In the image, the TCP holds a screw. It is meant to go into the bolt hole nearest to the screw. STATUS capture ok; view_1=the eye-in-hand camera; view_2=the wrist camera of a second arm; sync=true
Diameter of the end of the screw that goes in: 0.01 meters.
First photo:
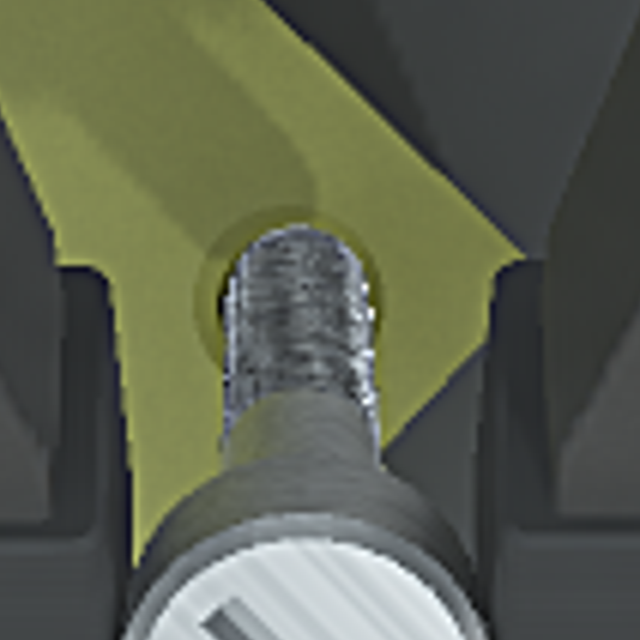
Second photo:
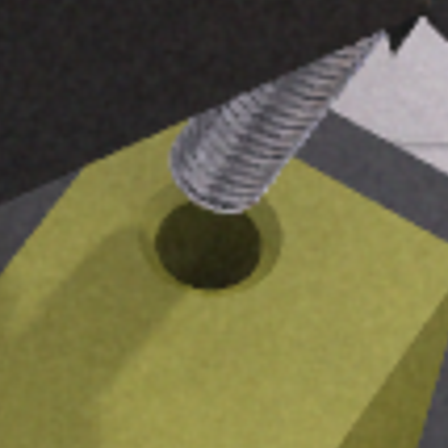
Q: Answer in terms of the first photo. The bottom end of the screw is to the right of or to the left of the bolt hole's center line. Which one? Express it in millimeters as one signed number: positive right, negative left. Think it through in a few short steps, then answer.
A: Lower end at (298, 292), bolt hole at (288, 303)
Gap along the axis ≈ 10.1 mm
Pushed straight in, it lands at (297, 298)
Its miss has a component of 9.5 px right
Scale that way ≈ 13.58 px/mm
Offset = 9.5 / 13.58 = 0.7 mm
So: +0.7
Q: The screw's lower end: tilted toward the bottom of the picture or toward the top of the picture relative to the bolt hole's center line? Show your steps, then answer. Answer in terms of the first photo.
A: Lower end at (298, 292)
50 mm back along its center line: (302, 567)
If it were straight, that would be at (301, 252)
The difference has a component of 314.9 px toward the bottom of the picture
At about 18.59 px/mm, that's 314.9 / 18.59 = 16.9 mm
Its back end leans asin(16.9 / 50) = 20° that way, so its lower end points toward the top of the picture
So: up
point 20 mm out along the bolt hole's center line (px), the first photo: (288, 291)
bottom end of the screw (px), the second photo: (213, 173)
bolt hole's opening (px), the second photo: (210, 234)
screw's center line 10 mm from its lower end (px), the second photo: (258, 113)
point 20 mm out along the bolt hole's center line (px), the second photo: (228, 121)
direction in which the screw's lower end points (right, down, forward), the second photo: [-0.33, 0.51, 0.79]
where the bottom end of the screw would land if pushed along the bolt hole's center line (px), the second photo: (204, 229)
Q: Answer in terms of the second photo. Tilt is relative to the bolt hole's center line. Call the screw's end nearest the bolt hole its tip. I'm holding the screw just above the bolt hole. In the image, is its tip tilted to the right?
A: No
